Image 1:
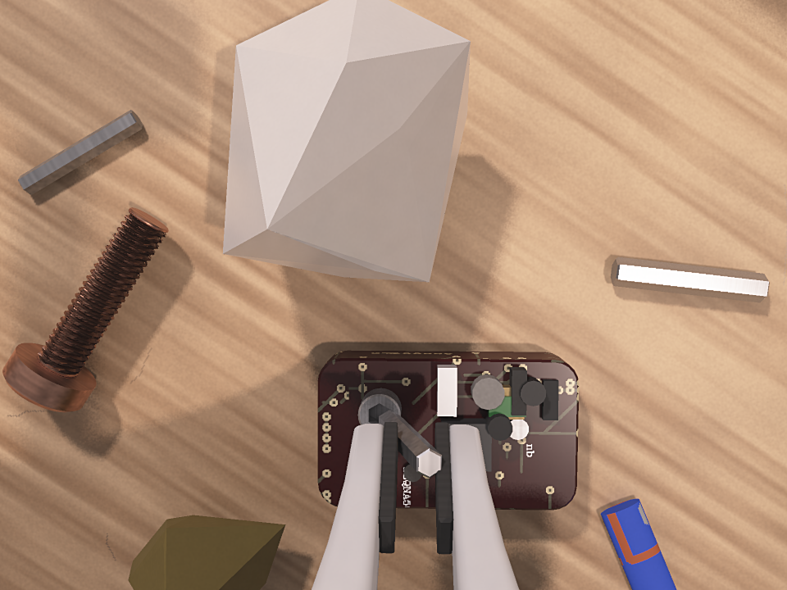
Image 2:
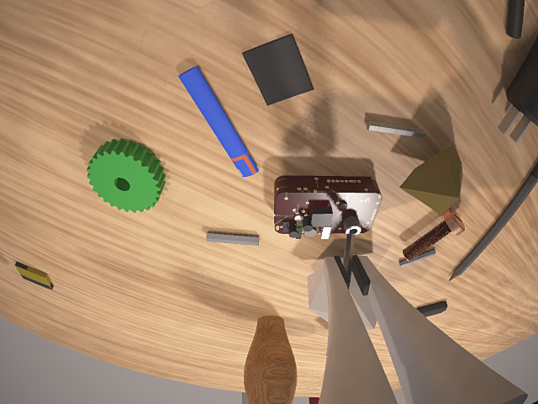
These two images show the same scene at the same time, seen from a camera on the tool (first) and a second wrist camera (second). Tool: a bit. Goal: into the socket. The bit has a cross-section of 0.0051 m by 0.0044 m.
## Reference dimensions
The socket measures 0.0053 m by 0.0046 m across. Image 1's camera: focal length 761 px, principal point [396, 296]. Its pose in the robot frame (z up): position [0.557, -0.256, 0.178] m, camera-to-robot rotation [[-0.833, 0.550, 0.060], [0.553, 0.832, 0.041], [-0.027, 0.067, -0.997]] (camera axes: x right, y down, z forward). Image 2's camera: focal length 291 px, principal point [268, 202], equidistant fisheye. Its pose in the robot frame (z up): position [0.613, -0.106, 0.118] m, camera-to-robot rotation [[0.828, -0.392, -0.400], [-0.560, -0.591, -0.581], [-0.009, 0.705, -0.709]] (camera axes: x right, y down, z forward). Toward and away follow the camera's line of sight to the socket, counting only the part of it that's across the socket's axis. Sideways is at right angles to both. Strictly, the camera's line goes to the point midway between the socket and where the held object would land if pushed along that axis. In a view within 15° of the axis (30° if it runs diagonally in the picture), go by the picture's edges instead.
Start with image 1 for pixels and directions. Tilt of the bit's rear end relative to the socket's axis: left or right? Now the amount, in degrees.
15° right

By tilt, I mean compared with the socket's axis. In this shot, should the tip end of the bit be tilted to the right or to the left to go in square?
It should be tilted to the right.

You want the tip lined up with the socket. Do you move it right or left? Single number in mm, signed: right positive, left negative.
-2.2

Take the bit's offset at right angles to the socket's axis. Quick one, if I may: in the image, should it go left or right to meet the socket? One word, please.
left

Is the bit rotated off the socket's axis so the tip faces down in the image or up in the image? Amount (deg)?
0°
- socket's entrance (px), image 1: [379, 415]
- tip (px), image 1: [389, 421]
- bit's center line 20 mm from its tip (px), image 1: [413, 446]
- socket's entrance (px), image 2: [353, 231]
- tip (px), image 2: [350, 235]
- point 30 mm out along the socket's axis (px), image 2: [363, 279]
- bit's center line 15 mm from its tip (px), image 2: [348, 258]
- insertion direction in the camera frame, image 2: [0.01, -0.71, 0.71]
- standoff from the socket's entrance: 3.3 mm
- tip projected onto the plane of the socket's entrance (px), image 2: [349, 230]
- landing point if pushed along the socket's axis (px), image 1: [389, 418]
